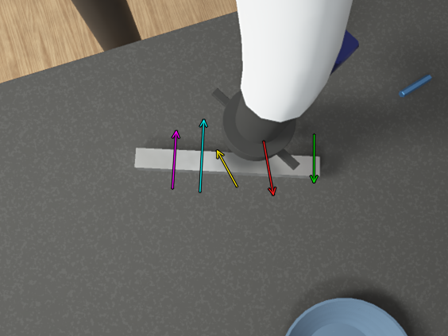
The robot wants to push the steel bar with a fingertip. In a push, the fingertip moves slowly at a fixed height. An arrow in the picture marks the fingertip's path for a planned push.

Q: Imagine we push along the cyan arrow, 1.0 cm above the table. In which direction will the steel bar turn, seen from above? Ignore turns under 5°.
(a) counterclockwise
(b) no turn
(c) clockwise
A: c

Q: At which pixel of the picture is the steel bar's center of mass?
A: (226, 163)

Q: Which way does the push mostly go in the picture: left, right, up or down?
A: up

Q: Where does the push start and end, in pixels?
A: From (200, 191) to (203, 120)
